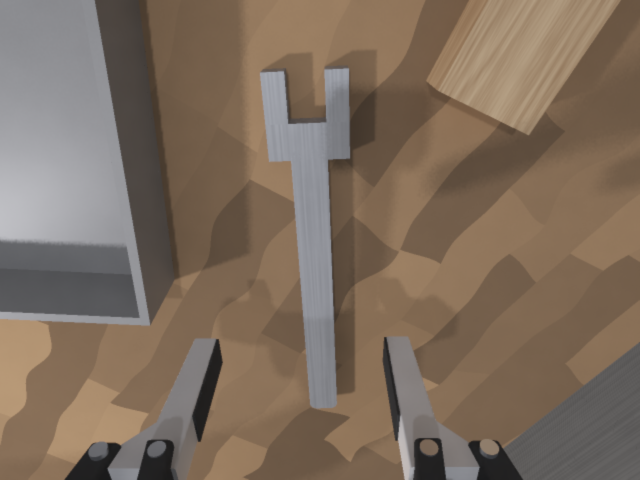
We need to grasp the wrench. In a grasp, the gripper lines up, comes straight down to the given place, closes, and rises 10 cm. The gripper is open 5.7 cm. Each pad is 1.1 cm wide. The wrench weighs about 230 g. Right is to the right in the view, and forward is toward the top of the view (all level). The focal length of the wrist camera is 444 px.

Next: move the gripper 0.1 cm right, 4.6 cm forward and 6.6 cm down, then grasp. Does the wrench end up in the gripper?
Yes

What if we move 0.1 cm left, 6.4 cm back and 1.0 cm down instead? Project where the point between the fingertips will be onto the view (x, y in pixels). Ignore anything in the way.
(303, 442)

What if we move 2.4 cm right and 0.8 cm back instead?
(369, 367)

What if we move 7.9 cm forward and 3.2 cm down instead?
(301, 99)

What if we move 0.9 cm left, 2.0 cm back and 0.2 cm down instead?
(280, 385)

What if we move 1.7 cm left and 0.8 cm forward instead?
(252, 333)

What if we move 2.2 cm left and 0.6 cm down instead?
(241, 338)

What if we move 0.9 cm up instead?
(300, 369)
